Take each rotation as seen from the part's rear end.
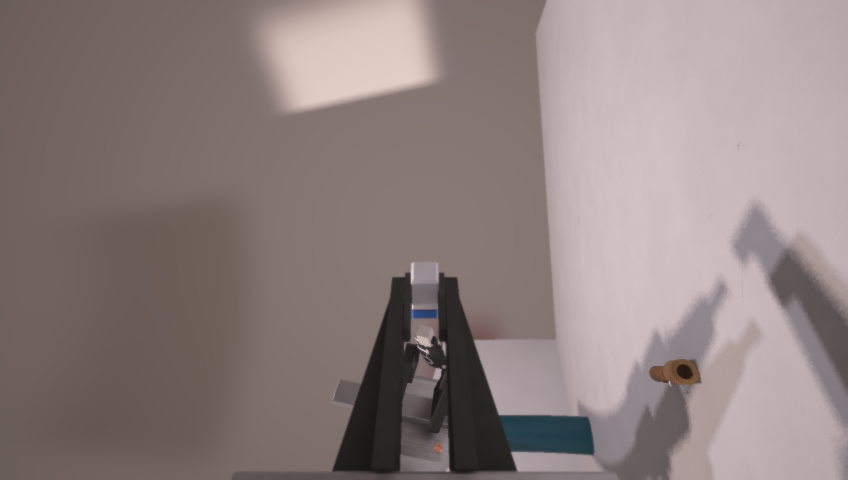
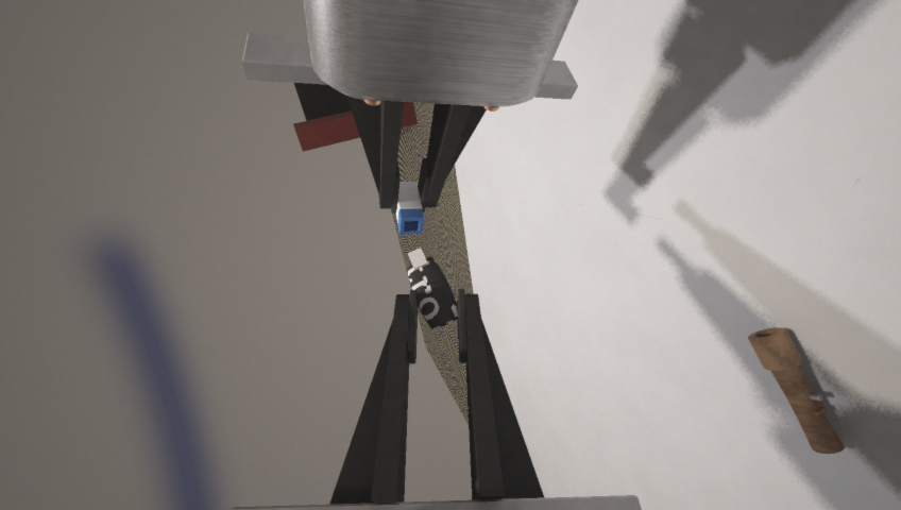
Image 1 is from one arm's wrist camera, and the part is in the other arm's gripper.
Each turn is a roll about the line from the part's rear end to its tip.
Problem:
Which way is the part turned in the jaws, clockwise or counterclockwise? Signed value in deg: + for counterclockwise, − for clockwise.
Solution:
+13
